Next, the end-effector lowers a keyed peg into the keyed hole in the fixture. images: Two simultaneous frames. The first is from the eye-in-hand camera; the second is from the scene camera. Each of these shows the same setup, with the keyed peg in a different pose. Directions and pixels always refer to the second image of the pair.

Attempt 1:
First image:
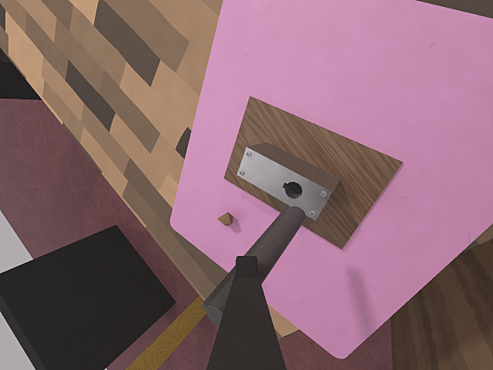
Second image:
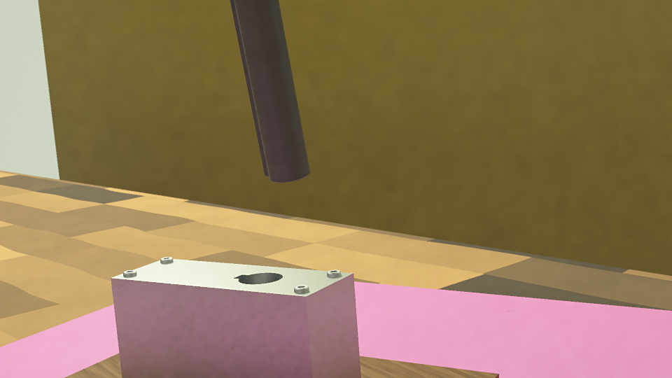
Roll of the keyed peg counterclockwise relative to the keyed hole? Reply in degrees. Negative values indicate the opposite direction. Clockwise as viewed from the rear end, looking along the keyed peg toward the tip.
-2.9

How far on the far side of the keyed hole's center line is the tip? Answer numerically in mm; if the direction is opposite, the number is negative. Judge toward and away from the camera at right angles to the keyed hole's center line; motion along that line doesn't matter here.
-9.8

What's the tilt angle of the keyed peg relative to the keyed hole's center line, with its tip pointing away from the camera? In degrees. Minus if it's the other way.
8.2

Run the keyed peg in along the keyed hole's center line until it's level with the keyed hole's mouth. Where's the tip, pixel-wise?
(298, 281)

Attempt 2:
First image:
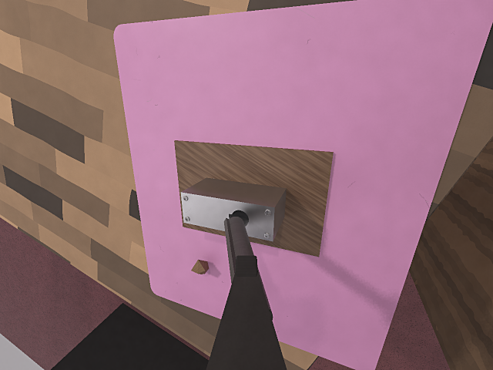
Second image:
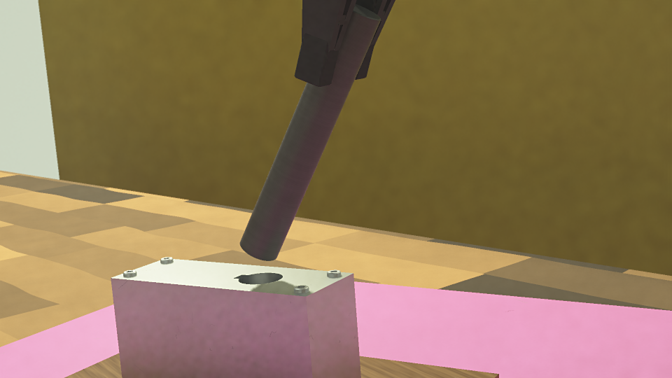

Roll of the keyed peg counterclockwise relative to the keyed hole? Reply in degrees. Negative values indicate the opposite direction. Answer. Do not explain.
-29.9

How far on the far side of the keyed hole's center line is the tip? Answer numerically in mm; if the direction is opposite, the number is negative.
0.0

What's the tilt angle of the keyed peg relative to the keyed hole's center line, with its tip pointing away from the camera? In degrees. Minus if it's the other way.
15.2

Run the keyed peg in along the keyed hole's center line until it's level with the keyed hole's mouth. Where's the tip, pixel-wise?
(260, 278)

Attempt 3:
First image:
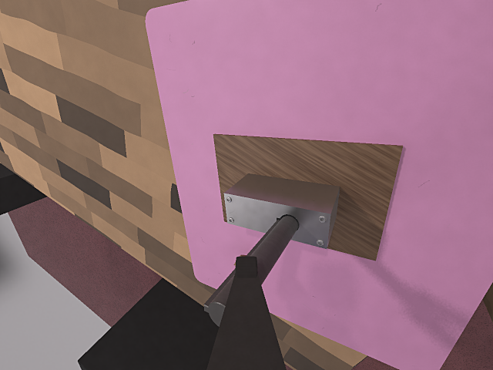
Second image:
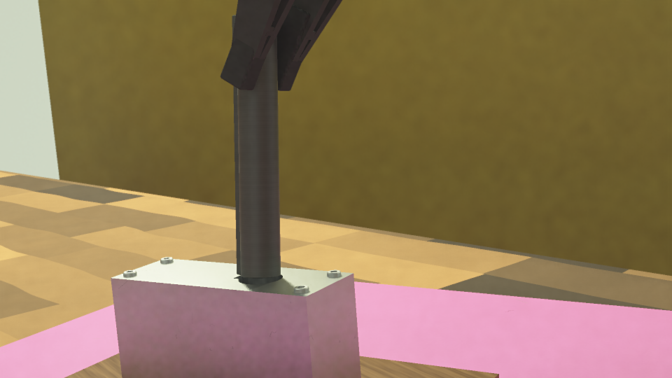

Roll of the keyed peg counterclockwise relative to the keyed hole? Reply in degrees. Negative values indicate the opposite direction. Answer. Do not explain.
-1.0

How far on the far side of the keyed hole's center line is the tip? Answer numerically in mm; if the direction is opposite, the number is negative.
-0.3

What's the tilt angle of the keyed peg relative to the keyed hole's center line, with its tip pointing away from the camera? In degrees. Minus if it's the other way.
-6.3

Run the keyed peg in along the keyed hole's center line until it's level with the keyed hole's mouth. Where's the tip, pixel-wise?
(261, 278)

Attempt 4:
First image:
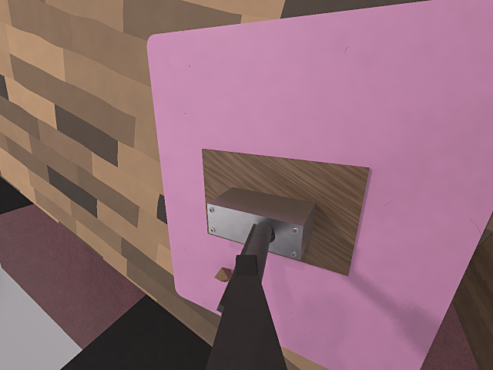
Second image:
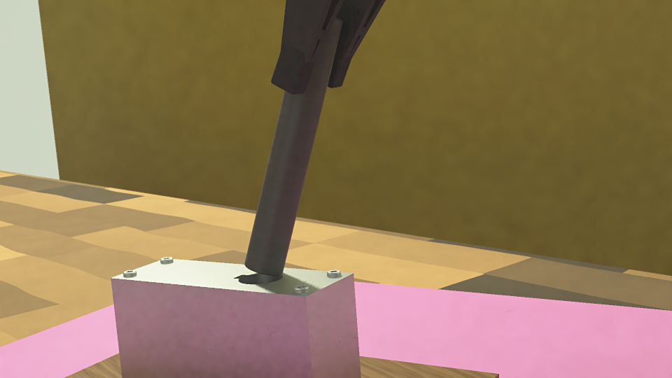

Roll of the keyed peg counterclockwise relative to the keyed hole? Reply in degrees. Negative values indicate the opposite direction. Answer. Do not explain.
-22.6

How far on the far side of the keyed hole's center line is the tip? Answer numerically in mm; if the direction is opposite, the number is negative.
5.0

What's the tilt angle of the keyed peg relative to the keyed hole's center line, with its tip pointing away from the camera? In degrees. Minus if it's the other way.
3.0

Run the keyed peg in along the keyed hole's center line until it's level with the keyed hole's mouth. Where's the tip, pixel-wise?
(264, 275)
